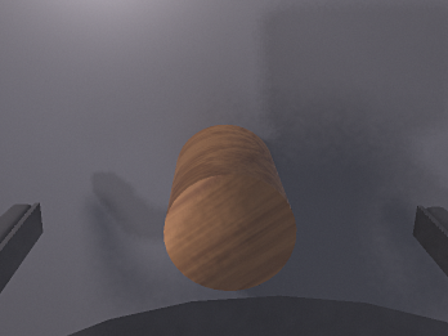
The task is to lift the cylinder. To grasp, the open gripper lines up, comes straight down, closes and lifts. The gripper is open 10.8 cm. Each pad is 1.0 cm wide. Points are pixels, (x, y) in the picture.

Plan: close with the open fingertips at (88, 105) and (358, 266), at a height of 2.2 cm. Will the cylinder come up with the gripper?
Yes.
